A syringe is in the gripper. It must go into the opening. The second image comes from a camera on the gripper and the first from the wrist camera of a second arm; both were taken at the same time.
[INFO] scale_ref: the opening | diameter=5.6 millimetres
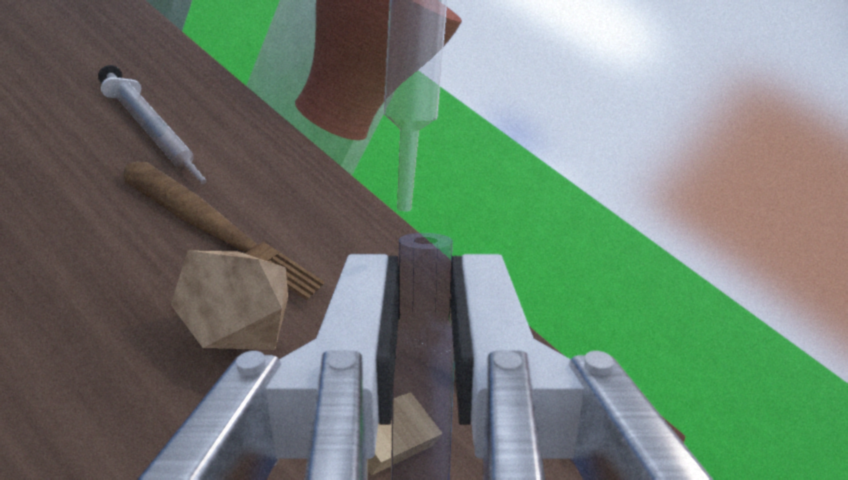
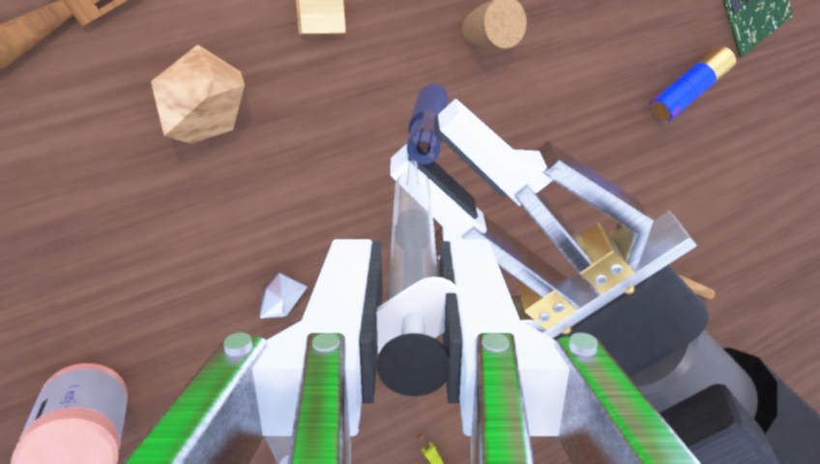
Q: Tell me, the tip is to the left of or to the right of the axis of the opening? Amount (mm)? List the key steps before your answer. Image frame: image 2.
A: Tip at (412, 164), opening at (423, 148)
Gap along the axis ≈ 7.5 mm
Pushed straight in, it lands at (414, 157)
Its miss has a component of 7.0 px to the left
Scale that way ≈ 2.67 px/mm
Offset = 7.0 / 2.67 = 2.6 mm
So: 2.6 mm left
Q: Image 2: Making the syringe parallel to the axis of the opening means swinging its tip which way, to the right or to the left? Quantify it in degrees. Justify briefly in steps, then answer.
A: Tip at (412, 164)
50 mm back along its center line: (412, 224)
If it were straight, that would be at (398, 224)
The difference has a component of 14.4 px to the right
At about 3.52 px/mm, that's 14.4 / 3.52 = 4.1 mm
Its rear end leans asin(4.1 / 50) = 5° that way, so its tip points to the left
So: 5° right
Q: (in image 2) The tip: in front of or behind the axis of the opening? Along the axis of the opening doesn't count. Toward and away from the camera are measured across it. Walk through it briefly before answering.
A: Image 2: tip at (412, 164), opening at (423, 148)
Image 1: tip at (404, 209), opening at (425, 240)
Let g be the gap along the axis, d the offset away from image 2's camera, and s the offset to the right in image 2
s ≈ -2.6 mm
In image 2 it looks 6.5 mm out along the axis: 0.32 g + 0.95 d + 0.02 s = 6.5
In image 1 it looks 7.1 mm out along the axis: 0.95 g - 0.17 d - 0.25 s = 7.1
Solving: g = 7.6 mm, d = 4.3 mm
So: Behind
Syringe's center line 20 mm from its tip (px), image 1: (410, 121)
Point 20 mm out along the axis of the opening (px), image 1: (427, 154)
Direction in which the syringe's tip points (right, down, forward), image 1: [-0.08, 0.94, 0.35]
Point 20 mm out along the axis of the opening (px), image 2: (419, 166)
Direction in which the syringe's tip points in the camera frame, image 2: [0.00, -0.44, 0.90]
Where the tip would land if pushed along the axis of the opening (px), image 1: (403, 240)
